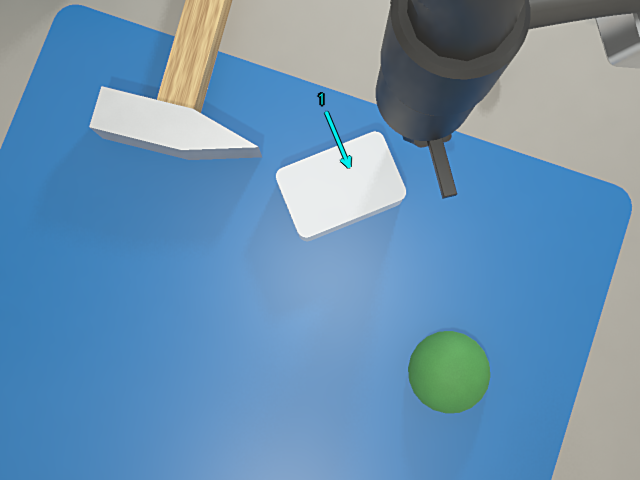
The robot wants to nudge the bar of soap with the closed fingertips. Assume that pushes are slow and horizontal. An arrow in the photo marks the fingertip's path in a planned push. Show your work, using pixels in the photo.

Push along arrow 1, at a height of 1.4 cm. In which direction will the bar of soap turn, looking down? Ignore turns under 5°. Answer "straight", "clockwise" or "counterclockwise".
Center of mass: (340, 187)
Path: (326, 112) to (348, 166)
Looking along the push, its line passes 1.1 cm left of the center of mass.
Pushing on the left turns it clockwise.
Answer: clockwise
